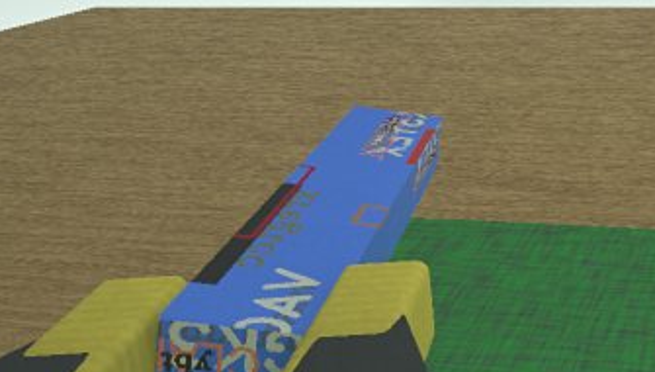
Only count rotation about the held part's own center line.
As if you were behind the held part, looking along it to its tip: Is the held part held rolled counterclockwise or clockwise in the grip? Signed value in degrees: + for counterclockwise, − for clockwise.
-11

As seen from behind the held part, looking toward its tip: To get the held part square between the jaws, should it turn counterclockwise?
Yes

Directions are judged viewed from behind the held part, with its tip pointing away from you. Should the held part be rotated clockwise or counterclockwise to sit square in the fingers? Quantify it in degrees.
11° counterclockwise
